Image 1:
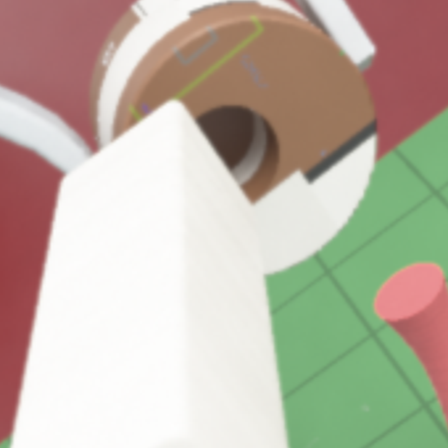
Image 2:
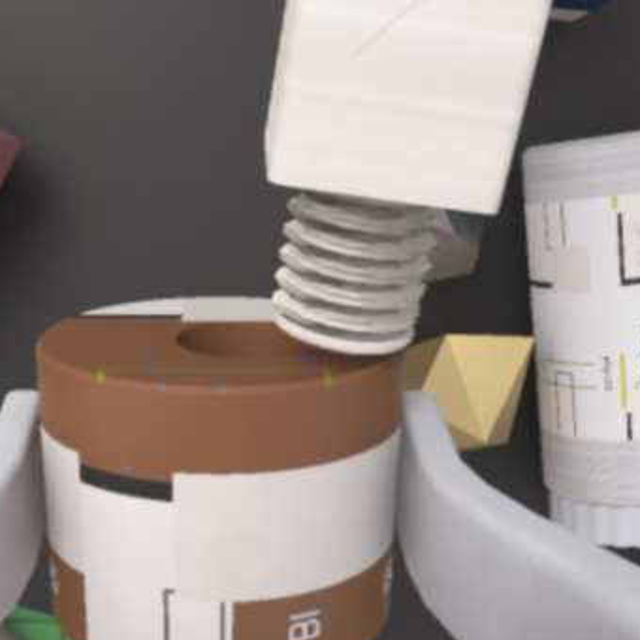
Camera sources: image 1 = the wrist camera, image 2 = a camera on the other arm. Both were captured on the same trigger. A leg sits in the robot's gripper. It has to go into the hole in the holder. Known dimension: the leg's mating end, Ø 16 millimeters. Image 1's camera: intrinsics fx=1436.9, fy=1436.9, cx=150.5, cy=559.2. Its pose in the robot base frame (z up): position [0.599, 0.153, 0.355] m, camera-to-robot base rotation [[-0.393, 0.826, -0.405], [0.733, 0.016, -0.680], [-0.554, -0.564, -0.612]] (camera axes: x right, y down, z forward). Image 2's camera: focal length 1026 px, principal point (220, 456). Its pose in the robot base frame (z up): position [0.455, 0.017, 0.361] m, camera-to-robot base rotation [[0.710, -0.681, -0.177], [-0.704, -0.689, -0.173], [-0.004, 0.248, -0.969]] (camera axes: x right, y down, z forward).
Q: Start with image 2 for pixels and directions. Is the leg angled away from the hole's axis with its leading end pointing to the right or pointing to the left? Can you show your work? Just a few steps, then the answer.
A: Leading end at (340, 326)
30 mm back along its center line: (401, 31)
If it were straight, that would be at (353, 26)
The difference has a component of 45.1 px to the right
At about 10.49 px/mm, that's 45.1 / 10.49 = 4.3 mm
Its back end leans asin(4.3 / 30) = 8° that way, so its leading end points to the left
So: Left
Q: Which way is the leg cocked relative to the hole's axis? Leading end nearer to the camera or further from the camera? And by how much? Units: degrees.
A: Further, 8°
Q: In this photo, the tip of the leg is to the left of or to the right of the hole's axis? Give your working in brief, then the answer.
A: Leading end at (340, 326), hole at (250, 338)
Gap along the axis ≈ 3.1 mm
Pushed straight in, it lands at (339, 354)
Its miss has a component of 89.8 px to the right
Scale that way ≈ 8.92 px/mm
Offset = 89.8 / 8.92 = 10.1 mm
So: Right
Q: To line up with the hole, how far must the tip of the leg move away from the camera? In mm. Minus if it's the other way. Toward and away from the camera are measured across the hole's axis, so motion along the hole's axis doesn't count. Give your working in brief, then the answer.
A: Image 2: leading end at (340, 326), hole at (250, 338)
Image 1: leading end at (159, 169), hole at (227, 159)
Let g be the gap along the axis, d the offset away from image 2's camera, and s the offset to the right in image 2
s ≈ 10.1 mm
In image 2 it looks 1.4 mm out along the axis: 0.97 g + 0.25 d - 0.01 s = 1.4
In image 1 it looks -5.5 mm out along the axis: 0.36 g + 0.93 d - 0.09 s = -5.5
Solving: g = 3.1 mm, d = -6.1 mm
So: 6.1
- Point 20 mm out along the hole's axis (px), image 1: (257, 198)
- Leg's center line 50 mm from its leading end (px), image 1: (157, 275)
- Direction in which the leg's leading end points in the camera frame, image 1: [0.01, -0.51, 0.86]
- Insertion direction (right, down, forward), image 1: [-0.18, -0.53, 0.83]
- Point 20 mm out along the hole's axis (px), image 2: (252, 159)
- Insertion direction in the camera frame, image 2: [0.00, 0.93, 0.35]
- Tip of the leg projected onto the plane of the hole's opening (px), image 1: (156, 163)
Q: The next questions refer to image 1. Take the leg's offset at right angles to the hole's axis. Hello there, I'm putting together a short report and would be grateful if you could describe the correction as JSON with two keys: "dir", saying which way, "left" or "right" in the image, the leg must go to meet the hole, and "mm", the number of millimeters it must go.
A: {"dir": "right", "mm": 11.8}
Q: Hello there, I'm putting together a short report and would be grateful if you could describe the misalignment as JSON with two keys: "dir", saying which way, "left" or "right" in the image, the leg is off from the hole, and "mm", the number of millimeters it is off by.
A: {"dir": "left", "mm": 11.8}
